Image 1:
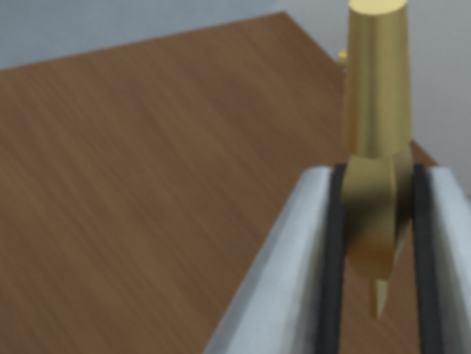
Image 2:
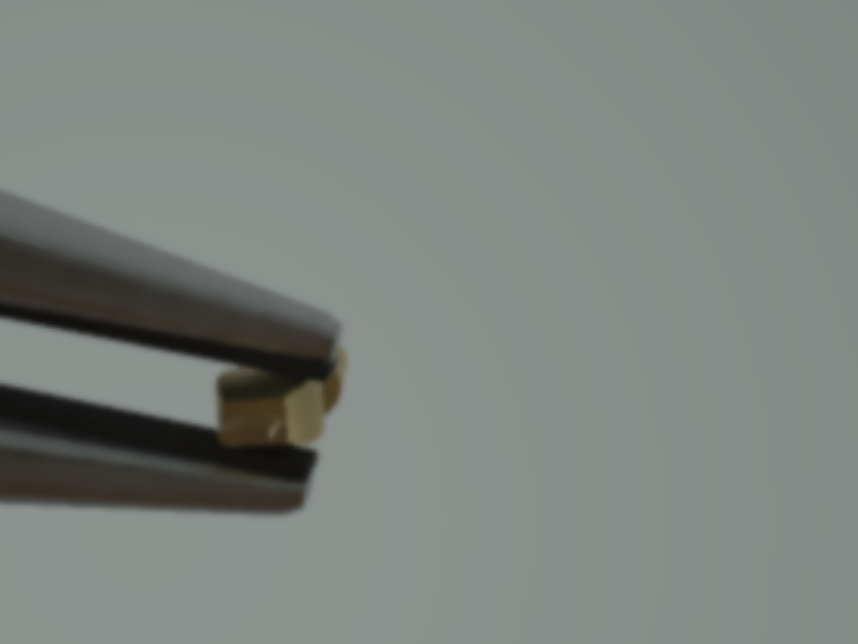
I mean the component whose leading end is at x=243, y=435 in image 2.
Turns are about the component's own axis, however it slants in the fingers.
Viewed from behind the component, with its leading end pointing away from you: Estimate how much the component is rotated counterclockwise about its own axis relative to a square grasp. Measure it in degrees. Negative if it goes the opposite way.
-15
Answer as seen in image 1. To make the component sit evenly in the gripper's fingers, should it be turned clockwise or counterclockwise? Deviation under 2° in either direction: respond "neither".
counterclockwise
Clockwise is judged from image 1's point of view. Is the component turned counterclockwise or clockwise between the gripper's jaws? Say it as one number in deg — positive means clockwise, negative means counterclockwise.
+15
